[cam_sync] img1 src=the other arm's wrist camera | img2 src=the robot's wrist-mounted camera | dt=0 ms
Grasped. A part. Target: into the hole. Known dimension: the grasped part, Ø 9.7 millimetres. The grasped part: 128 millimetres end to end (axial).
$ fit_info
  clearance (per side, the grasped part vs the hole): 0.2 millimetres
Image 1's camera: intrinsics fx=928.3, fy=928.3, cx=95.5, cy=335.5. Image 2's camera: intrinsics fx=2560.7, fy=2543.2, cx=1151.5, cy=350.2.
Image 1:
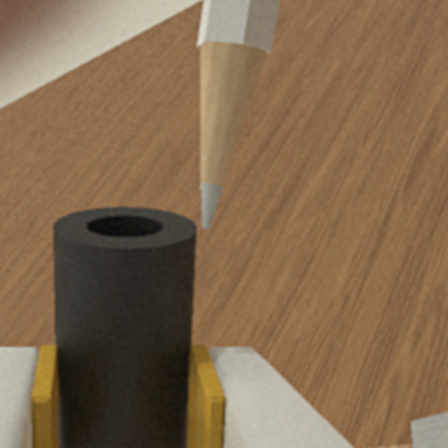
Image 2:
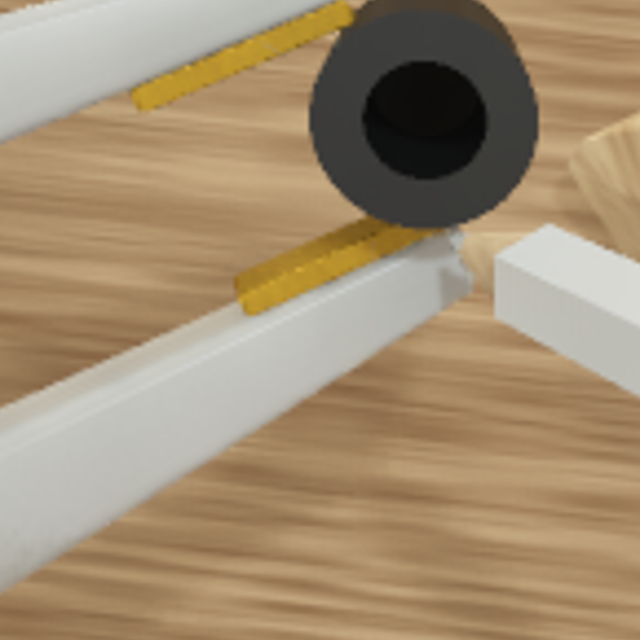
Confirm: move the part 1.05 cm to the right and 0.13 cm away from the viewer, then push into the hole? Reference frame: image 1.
Not yet. That move goes the wrong way. Tilt the part's tail end 7° to the left and 16° toward the viewer, pivoting on its leading end. Shift the part 1.05 cm to the left and 0.13 cm away from the viewer. Then push it straight in.
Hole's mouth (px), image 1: x=124, y=226
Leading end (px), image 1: x=205, y=228
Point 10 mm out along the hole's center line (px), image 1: x=125, y=149
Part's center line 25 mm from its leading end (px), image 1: x=236, y=29
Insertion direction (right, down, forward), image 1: [0.00, 0.92, 0.40]
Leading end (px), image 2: x=455, y=240
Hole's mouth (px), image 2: x=425, y=120
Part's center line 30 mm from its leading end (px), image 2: x=580, y=301
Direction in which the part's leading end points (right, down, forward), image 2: [-0.54, -0.19, 0.82]
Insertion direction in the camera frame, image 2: [-0.27, -0.19, 0.95]
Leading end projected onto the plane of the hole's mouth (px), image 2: x=455, y=239
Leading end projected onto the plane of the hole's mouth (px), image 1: x=205, y=230
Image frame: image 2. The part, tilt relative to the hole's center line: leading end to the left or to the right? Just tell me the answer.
Left
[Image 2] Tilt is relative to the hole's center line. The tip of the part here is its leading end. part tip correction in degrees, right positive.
17
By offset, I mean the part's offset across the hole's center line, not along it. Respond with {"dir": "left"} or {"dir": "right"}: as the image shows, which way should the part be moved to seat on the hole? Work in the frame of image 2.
{"dir": "left"}
